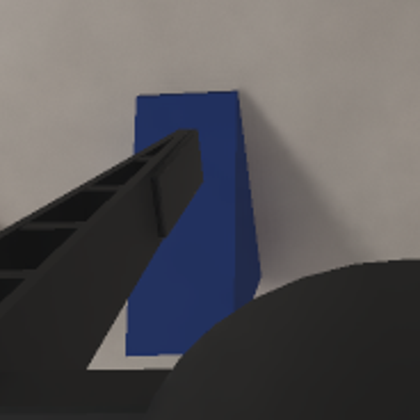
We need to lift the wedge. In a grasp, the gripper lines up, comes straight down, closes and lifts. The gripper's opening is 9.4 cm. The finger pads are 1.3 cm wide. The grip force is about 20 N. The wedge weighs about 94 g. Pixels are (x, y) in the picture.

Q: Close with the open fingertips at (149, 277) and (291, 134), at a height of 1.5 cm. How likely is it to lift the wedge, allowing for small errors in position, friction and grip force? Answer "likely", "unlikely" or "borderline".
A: borderline
